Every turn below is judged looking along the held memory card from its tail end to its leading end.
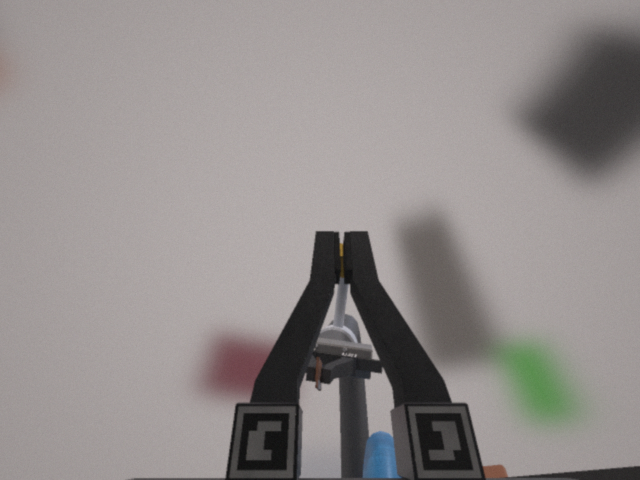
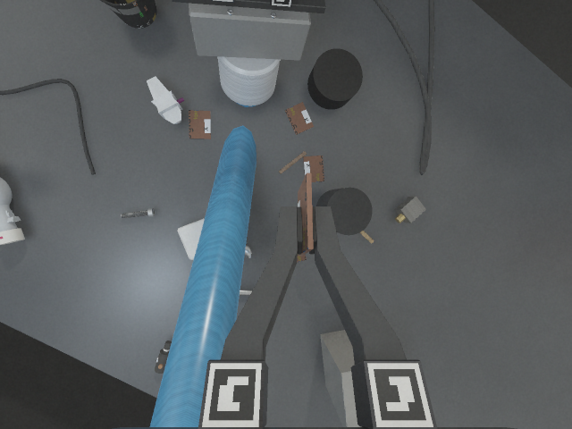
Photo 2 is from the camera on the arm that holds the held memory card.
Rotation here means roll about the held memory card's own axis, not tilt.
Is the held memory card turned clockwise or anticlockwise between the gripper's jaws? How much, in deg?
Clockwise, 6 degrees
